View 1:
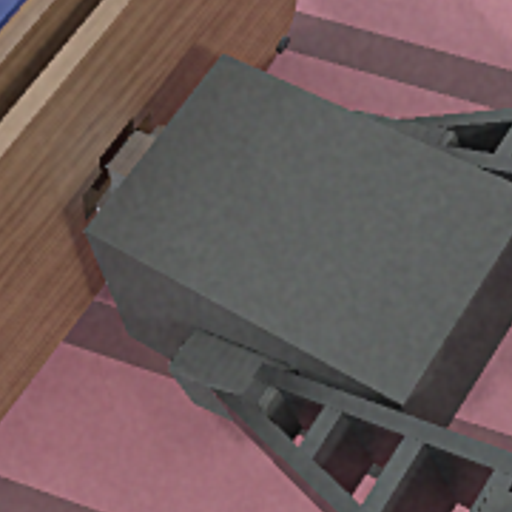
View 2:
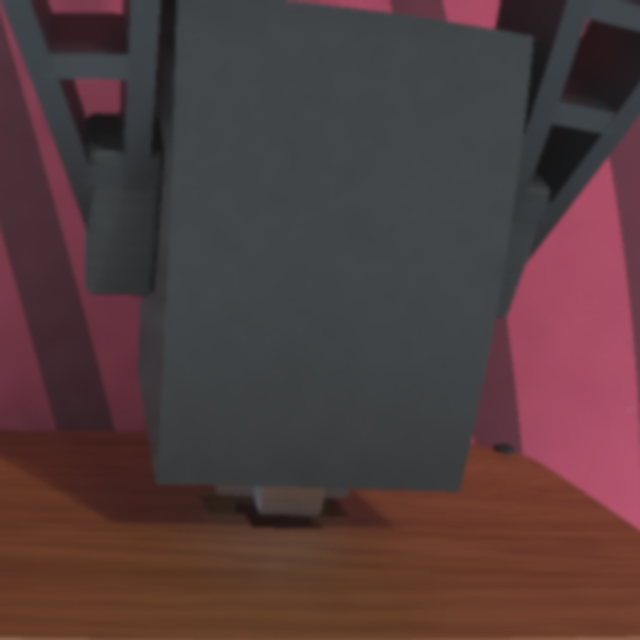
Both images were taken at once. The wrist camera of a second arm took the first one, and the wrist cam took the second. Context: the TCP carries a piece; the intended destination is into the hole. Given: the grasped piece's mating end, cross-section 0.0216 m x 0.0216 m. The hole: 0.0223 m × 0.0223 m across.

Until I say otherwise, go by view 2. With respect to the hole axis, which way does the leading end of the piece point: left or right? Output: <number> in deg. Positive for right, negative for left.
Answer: -3

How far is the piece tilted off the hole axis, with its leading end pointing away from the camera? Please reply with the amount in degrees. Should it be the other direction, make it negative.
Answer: +10

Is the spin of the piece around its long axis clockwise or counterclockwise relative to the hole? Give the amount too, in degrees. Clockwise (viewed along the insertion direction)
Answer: 0°

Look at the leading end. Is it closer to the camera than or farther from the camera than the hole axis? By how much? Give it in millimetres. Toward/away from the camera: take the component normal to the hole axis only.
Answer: 1 mm farther

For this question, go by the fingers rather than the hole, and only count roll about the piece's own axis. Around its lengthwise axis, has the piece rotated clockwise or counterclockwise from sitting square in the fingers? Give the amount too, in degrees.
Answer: 0°
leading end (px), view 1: [130, 178]
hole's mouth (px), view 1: [118, 165]
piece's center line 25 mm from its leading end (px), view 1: [236, 232]
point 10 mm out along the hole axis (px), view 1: [160, 190]
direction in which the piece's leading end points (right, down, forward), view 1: [-0.79, -0.43, 0.43]
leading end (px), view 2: [276, 482]
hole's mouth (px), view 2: [272, 503]
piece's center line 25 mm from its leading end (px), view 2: [294, 335]
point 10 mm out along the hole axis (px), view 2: [277, 443]
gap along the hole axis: 3 mm
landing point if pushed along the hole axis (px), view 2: [275, 501]
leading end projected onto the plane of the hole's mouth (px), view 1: [117, 169]
